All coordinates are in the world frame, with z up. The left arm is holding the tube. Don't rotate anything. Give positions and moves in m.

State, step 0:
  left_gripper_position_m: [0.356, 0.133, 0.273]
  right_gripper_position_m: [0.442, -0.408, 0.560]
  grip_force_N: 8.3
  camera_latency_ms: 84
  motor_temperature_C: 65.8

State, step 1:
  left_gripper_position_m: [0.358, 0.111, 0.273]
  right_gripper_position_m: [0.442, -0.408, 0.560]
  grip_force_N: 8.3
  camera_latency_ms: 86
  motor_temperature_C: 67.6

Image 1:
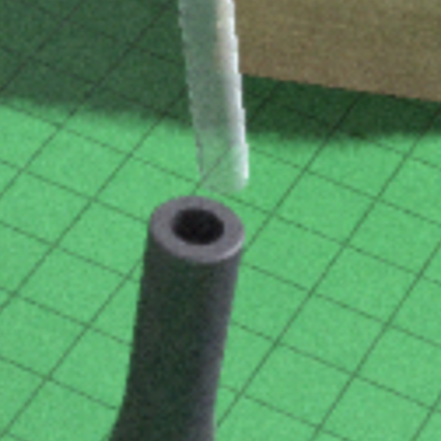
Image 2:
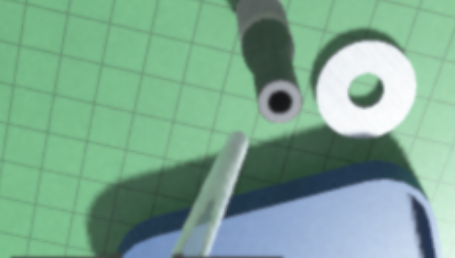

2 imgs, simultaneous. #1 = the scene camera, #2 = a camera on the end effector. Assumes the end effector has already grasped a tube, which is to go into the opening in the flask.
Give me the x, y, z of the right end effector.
[0.442, -0.408, 0.560]
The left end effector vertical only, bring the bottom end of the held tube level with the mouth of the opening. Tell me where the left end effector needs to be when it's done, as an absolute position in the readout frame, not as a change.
[0.358, 0.111, 0.252]
